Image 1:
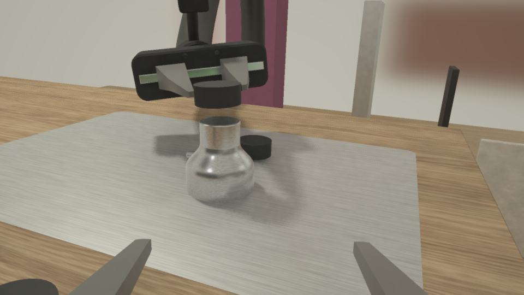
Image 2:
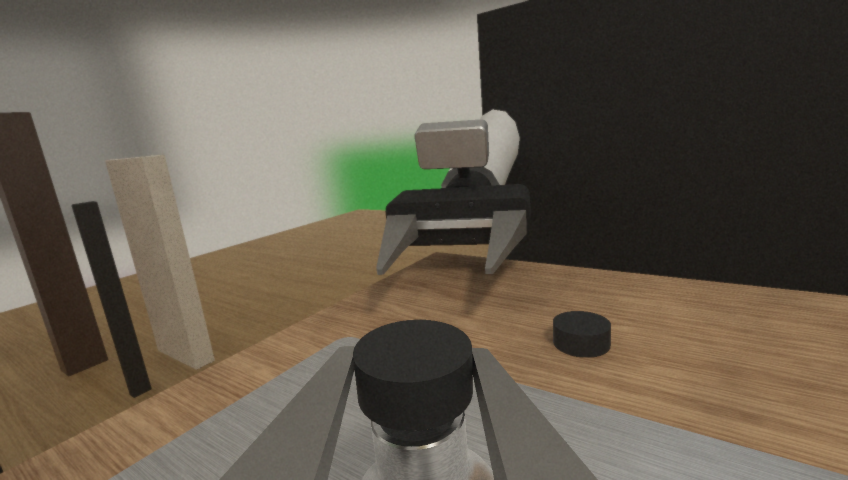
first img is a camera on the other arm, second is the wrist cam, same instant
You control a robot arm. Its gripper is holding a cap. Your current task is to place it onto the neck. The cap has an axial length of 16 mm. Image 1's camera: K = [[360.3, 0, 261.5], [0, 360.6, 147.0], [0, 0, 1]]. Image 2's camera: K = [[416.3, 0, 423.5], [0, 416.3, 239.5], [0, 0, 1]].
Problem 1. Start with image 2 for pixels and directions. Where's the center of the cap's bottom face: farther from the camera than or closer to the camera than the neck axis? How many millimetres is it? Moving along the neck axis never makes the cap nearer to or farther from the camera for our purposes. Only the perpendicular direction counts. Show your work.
Image 2: bottom at (415, 390), neck at (417, 413)
Image 1: bottom at (218, 104), neck at (219, 120)
Let g be the gap along the axis, d the offset away from image 2's camera, and s the offset to the right in image 2
s ≈ 0.1 mm
In image 2 it looks 7.0 mm out along the axis: 0.8 g + 0.6 d = 7.0
In image 1 it looks 13.6 mm out along the axis: 0.97 g - 0.25 d - 0.05 s = 13.6
Solving: g = 12.7 mm, d = -5.2 mm
=> 5.2 mm closer

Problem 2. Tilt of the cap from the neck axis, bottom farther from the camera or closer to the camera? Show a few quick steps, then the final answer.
If it were straight, the cap would be seen about 56° from end-on
It's seen about 54° from end-on
Its tail end leans 56 - 54 = 2° closer to the camera, so its bottom points farther from the camera
=> farther

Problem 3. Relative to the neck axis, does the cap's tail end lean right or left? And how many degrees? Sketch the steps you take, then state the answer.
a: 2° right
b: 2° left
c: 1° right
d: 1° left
Bottom at (415, 390)
10 mm back along its center line: (413, 364)
If it were straight, that would be at (412, 363)
The difference has a component of 1.2 px right
At about 3.1 px/mm, that's 1.2 / 3.1 = 0.4 mm
Its tail end leans asin(0.4 / 10) = 2° that way, so its bottom points left
=> a

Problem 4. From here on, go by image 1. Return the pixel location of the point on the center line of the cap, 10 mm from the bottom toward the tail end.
(217, 91)

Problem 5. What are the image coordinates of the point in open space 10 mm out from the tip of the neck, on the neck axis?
(219, 108)

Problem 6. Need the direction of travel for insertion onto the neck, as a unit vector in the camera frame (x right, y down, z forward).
[-0.03, 0.95, 0.32]

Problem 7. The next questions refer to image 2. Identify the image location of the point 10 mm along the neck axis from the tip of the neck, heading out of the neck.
(414, 388)

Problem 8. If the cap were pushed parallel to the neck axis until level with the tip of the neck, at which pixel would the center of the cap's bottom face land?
(419, 423)

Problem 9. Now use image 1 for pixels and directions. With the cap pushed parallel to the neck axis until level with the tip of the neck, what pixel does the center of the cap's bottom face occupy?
(218, 119)

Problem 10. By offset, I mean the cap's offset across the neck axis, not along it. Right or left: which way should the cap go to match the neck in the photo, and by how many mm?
Right, 1.2 mm
